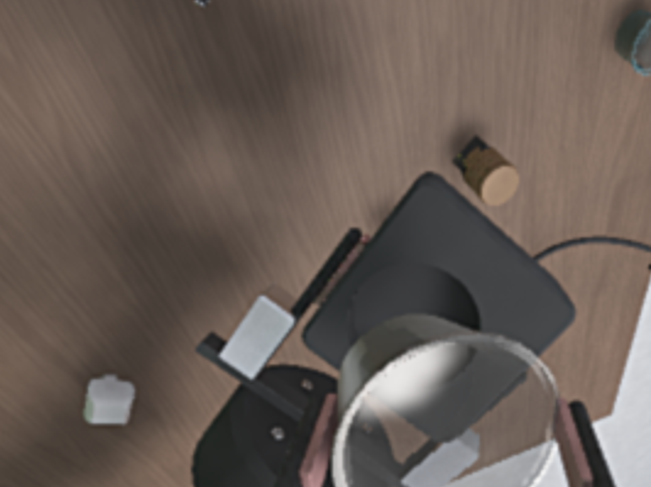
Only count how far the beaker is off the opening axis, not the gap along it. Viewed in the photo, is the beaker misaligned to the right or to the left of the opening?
Right
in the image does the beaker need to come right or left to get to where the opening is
left
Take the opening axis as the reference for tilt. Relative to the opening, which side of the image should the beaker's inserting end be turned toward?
Right
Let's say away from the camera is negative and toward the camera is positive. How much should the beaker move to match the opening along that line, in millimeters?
+6 mm
